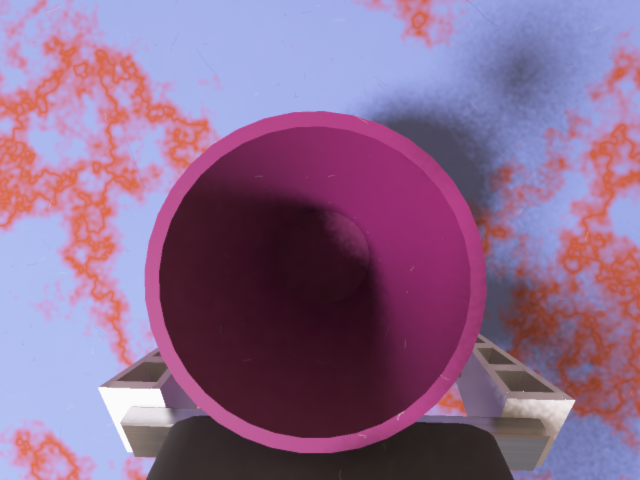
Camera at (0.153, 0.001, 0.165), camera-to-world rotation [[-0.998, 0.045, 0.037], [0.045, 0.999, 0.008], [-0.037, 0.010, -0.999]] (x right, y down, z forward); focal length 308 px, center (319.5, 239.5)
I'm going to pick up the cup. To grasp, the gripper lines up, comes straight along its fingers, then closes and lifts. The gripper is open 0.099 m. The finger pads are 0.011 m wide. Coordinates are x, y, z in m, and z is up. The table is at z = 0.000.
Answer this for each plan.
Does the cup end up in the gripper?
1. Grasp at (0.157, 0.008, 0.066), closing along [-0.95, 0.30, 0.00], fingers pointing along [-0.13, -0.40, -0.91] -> Yes.
